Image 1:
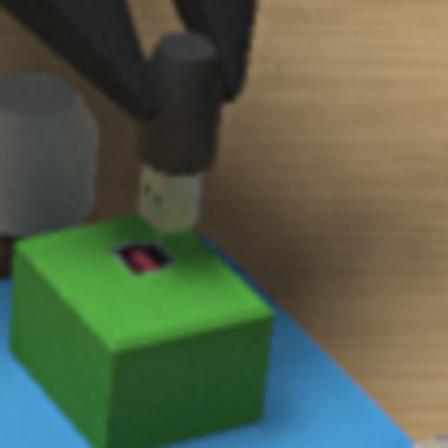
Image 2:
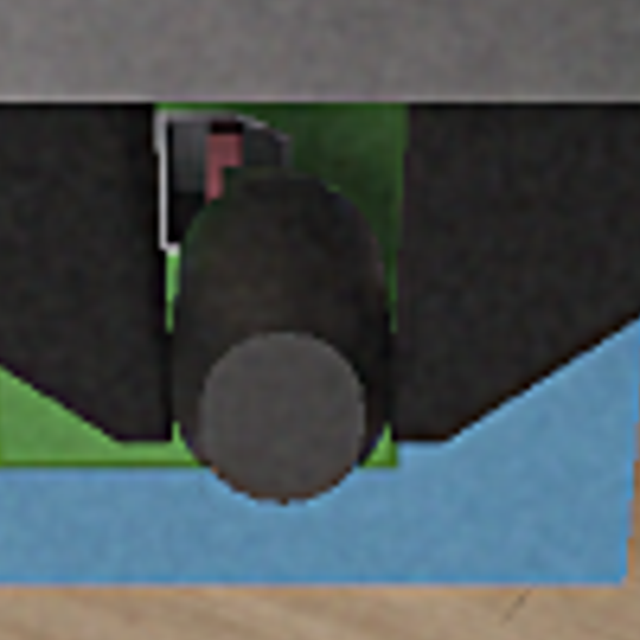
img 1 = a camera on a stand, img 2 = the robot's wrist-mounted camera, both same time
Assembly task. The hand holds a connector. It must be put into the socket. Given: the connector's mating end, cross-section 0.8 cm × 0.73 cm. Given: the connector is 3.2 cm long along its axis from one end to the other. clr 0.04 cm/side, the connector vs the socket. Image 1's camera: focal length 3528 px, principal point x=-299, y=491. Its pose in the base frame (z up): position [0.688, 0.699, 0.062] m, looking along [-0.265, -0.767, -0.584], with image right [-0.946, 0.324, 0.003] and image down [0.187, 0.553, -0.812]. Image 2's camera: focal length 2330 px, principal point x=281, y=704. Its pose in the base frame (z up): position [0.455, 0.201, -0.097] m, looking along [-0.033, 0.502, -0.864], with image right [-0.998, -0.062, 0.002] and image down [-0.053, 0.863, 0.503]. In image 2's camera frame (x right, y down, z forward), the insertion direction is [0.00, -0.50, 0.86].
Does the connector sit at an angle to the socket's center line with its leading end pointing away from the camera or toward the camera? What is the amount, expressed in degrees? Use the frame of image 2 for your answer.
0 deg
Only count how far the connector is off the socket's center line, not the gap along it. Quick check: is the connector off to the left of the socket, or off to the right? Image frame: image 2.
It's off to the right.
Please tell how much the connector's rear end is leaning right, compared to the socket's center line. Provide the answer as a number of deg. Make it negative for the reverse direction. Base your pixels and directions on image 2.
0
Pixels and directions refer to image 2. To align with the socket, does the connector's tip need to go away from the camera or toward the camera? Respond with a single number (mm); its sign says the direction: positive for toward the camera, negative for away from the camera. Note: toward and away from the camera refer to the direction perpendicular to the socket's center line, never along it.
+0.5
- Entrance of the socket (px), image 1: x=144, y=257
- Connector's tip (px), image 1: x=169, y=220
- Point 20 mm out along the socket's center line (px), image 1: x=153, y=152
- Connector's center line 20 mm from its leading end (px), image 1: x=179, y=113
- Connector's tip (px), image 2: x=279, y=225
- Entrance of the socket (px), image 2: x=224, y=183
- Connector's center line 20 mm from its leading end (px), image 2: x=281, y=337
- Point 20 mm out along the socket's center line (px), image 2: x=217, y=286
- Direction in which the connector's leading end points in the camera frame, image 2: [-0.01, -0.50, 0.87]
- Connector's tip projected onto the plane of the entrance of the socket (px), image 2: x=279, y=193
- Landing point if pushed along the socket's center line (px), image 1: x=166, y=255
